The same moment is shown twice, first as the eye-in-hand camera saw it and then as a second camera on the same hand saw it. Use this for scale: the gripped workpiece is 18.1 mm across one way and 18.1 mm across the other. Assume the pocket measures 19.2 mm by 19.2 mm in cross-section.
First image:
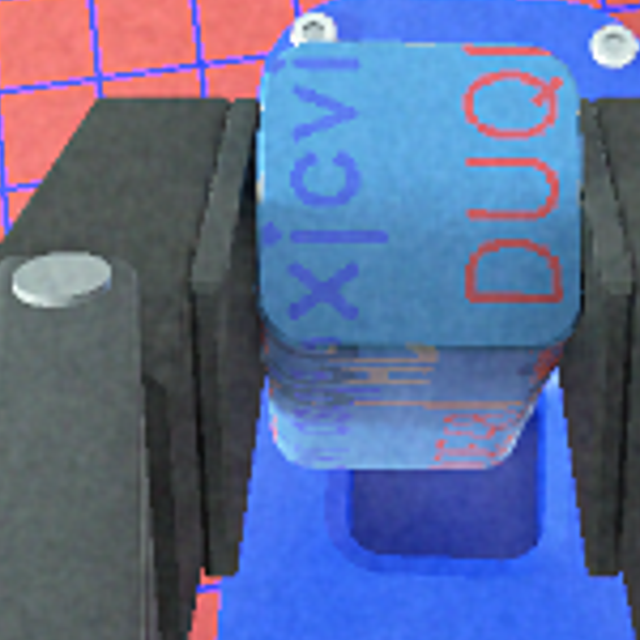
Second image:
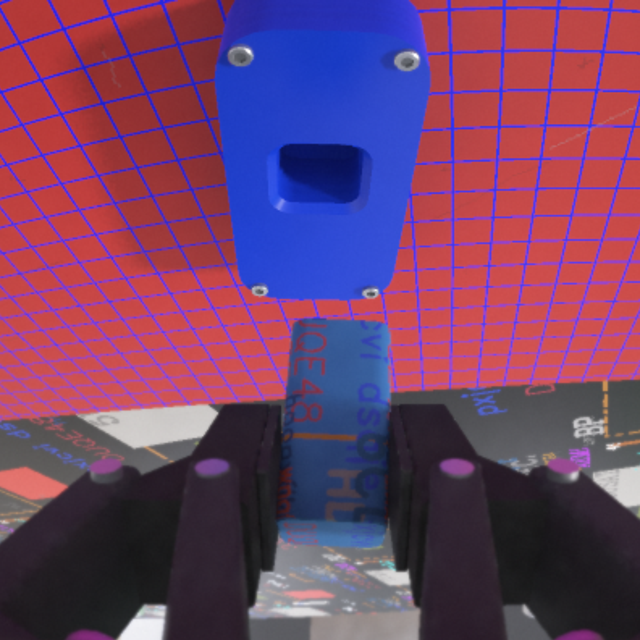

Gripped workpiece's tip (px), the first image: [395, 348]
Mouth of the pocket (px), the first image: [447, 454]
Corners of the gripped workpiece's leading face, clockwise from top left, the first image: [275, 230], [514, 233], [519, 471], [270, 469]
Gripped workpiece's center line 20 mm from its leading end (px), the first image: [407, 274]
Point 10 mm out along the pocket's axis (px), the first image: [449, 434]
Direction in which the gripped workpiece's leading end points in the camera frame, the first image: [-0.05, 0.32, 0.95]
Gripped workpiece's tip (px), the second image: [341, 344]
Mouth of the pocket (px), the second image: [319, 180]
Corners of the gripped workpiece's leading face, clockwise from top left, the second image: [290, 316], [392, 320], [385, 368], [295, 364]
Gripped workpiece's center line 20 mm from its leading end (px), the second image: [336, 441]
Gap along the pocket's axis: 43.4 mm
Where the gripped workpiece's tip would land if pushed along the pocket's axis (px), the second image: [340, 180]
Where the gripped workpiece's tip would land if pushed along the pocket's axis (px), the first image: [399, 454]

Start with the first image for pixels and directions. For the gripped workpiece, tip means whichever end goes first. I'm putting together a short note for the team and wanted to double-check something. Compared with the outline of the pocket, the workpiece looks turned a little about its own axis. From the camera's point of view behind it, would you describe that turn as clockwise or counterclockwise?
Counterclockwise

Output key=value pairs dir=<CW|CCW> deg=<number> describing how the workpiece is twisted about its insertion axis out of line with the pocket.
dir=CCW deg=2

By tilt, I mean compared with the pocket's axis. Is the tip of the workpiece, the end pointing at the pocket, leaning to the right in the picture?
No

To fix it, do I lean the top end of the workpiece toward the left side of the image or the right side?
Left side

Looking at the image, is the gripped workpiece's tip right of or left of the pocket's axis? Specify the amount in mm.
4.7 mm left

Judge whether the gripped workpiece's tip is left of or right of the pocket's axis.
Left

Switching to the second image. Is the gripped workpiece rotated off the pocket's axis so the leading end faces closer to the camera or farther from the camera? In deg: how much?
0 deg
